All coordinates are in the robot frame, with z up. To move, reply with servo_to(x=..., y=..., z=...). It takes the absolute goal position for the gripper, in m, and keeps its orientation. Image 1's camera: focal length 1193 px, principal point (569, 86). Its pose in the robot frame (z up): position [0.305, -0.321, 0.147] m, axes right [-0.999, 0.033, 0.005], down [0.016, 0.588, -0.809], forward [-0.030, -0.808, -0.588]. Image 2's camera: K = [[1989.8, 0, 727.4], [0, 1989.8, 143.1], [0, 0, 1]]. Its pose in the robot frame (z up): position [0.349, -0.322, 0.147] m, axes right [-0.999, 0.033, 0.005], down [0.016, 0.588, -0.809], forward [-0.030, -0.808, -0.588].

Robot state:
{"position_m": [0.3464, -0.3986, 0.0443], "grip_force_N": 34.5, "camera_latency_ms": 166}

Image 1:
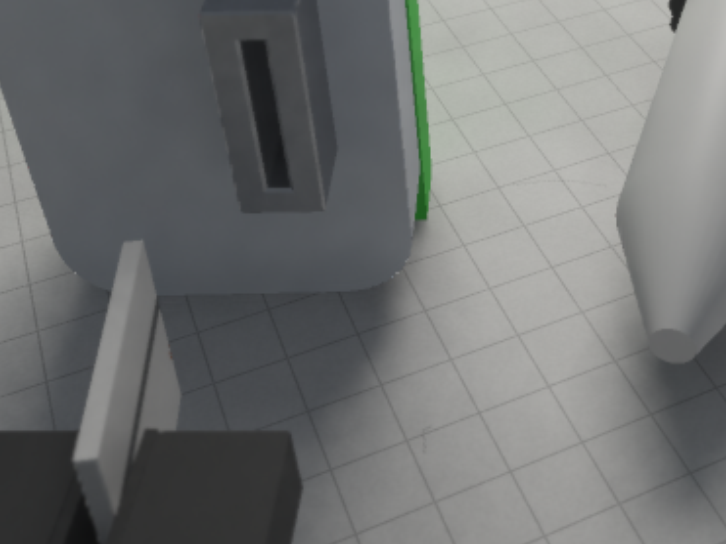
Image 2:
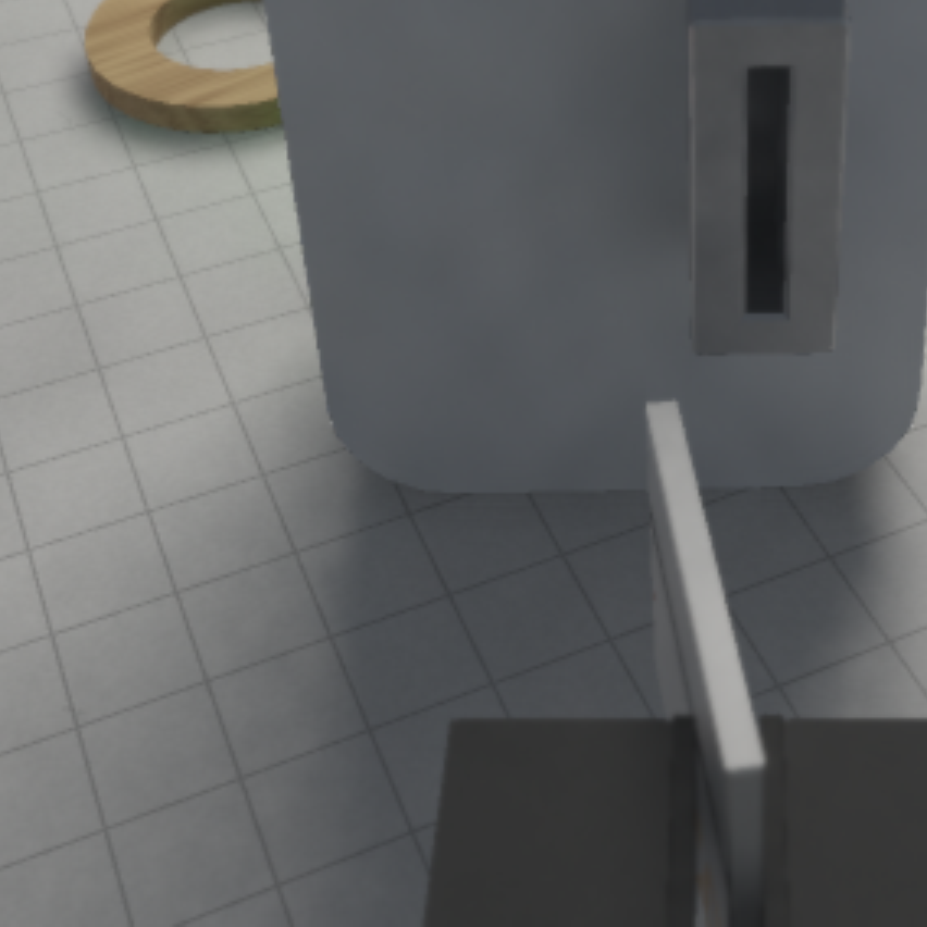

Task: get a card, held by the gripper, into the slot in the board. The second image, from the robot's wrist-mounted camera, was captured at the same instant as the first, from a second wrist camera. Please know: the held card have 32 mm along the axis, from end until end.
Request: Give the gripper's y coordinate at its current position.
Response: -0.3986
